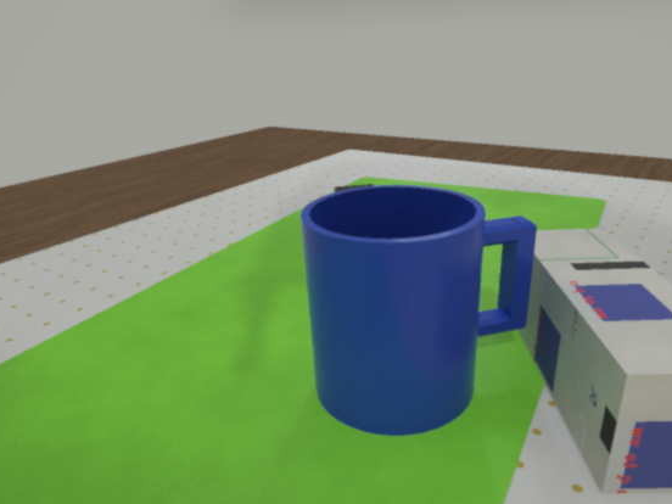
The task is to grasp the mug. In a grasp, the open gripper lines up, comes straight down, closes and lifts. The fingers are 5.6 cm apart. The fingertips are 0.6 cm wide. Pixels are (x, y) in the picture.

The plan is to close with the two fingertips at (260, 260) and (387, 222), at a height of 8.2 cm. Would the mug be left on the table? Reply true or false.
false
